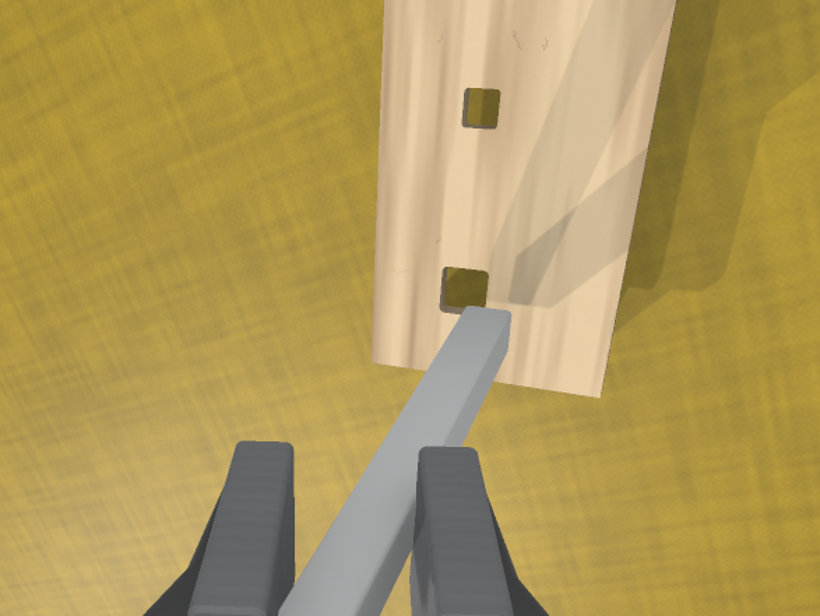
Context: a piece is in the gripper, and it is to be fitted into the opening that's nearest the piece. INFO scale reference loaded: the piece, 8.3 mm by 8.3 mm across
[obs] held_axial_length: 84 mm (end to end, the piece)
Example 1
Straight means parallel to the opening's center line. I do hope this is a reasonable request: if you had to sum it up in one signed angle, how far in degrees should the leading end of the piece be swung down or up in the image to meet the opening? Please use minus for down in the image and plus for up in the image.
-6°

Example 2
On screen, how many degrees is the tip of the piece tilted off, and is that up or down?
6°, up

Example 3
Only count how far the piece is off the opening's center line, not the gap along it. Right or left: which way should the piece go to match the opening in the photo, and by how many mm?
Left, 6.4 mm

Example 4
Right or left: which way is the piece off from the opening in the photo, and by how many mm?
Right, 6.4 mm

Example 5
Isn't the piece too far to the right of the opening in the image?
Yes

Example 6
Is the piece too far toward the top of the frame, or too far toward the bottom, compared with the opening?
Too far toward the bottom

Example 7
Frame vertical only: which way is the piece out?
Toward the bottom

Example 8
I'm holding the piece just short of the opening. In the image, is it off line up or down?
down
